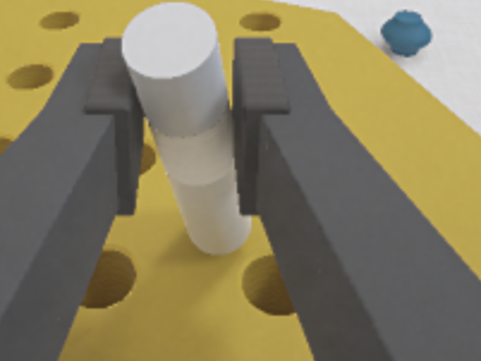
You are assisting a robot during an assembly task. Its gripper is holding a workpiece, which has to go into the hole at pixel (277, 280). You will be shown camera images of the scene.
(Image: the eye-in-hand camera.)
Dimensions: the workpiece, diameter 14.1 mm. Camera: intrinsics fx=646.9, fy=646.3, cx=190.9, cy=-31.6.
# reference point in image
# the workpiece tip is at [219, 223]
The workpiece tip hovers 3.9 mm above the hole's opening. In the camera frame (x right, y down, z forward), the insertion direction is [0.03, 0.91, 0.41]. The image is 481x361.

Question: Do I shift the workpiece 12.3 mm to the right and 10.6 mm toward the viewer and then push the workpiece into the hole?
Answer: No. Tilt the workpiece's tail end 5° to the right and 21° away from the viewer, pivoting on its tip. Then make that move, and push it straight in.

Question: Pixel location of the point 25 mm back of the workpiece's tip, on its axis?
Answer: [204, 168]

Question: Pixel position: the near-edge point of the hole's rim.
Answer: [278, 313]

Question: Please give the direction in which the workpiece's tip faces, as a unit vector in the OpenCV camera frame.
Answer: [0.15, 0.70, 0.70]

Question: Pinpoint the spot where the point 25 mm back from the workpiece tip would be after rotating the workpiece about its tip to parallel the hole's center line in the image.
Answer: [218, 131]

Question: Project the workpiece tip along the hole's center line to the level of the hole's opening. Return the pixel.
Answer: [219, 236]
